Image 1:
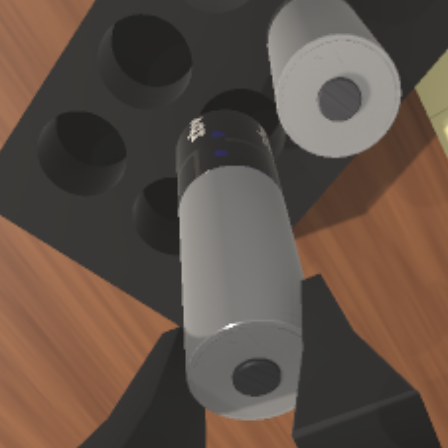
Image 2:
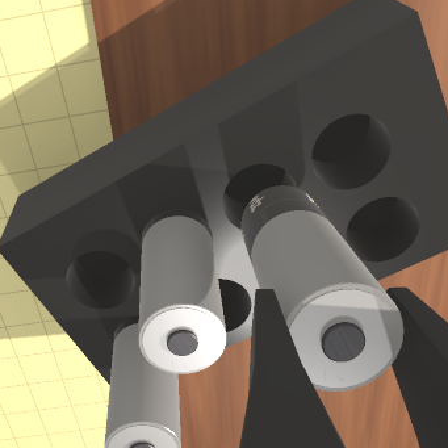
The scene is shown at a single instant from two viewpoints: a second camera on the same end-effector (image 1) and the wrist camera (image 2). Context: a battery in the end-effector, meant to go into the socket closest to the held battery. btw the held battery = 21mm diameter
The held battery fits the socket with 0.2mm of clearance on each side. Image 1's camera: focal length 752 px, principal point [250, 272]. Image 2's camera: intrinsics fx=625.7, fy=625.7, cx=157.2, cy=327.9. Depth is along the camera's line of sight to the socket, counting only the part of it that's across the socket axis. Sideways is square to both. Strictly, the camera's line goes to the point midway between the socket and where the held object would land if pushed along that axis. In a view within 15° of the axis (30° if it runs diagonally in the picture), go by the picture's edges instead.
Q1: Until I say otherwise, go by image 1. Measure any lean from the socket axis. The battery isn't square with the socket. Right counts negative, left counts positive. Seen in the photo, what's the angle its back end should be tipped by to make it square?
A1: 5°

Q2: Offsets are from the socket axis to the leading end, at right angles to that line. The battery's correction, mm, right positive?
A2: 3.9 mm

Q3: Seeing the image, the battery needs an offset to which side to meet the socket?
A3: The right

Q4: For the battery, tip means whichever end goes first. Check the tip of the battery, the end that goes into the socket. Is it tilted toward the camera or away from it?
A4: Toward the camera

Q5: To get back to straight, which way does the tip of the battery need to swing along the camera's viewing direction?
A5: Away from the camera
